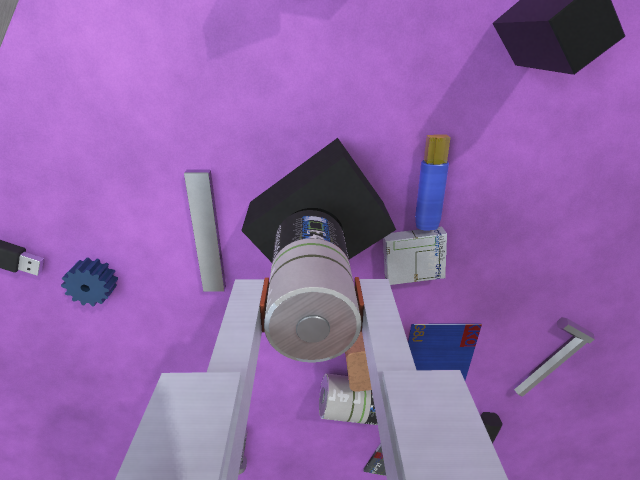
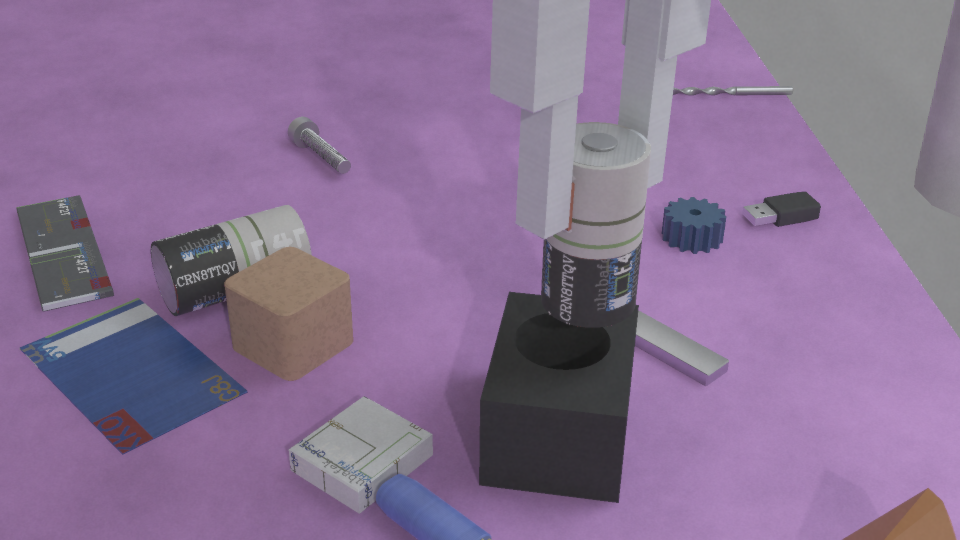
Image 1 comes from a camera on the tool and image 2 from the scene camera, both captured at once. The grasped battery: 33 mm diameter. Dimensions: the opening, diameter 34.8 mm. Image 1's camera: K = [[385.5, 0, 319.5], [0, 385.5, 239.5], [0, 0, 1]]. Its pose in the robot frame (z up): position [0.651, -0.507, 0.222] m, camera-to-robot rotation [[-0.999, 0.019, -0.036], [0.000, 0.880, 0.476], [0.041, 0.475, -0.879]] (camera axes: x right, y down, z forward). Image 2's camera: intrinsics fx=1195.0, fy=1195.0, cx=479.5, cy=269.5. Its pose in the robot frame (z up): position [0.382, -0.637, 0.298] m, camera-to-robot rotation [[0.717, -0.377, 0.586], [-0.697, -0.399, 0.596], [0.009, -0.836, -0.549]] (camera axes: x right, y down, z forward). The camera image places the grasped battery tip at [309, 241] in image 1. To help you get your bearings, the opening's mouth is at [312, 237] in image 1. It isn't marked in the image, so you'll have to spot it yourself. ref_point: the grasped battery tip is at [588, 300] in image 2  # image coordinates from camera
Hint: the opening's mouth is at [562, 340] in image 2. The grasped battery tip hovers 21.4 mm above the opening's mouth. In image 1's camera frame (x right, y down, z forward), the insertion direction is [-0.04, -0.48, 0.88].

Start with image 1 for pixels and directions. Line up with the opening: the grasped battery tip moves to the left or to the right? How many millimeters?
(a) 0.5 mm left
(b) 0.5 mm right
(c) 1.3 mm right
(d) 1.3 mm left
c

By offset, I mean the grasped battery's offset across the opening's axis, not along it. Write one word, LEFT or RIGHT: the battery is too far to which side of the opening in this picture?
LEFT

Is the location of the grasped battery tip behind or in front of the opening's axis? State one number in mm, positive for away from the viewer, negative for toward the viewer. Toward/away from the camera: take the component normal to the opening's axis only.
-9.4

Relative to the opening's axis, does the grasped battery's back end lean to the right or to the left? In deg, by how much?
0°
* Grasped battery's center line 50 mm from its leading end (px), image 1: [312, 307]
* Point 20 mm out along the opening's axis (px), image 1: [313, 256]
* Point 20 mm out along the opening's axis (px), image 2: [565, 294]
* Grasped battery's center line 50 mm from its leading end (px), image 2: [597, 174]
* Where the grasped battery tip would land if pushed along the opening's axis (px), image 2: [584, 349]
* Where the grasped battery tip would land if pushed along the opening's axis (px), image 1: [309, 221]
